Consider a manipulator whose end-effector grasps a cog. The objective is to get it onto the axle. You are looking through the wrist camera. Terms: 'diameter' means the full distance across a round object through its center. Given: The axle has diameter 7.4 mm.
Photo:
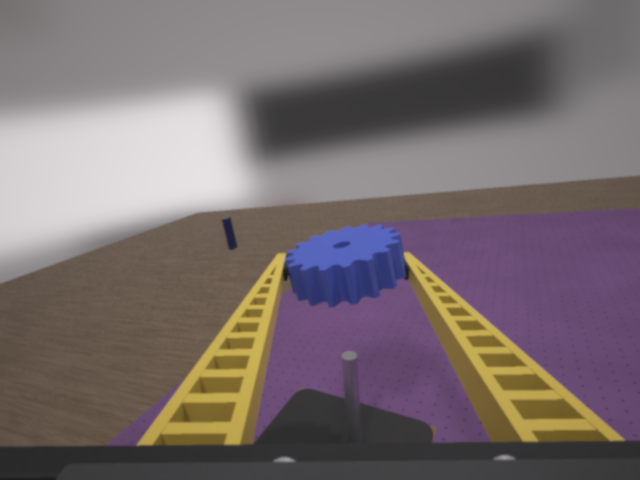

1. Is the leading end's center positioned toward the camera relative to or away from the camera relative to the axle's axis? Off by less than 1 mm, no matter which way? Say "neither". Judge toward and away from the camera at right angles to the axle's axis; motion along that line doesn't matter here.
Toward
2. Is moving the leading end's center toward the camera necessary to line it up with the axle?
No
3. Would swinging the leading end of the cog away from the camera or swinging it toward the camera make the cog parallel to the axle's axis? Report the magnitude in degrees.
Toward, 0.4°
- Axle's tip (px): [349, 355]
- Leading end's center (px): [348, 278]
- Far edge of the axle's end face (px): [348, 351]
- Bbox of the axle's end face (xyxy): [341, 351, 356, 360]
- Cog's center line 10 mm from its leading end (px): [344, 257]
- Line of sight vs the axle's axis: 55.5°
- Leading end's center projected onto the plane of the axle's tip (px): [354, 360]
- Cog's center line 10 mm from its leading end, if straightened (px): [347, 256]
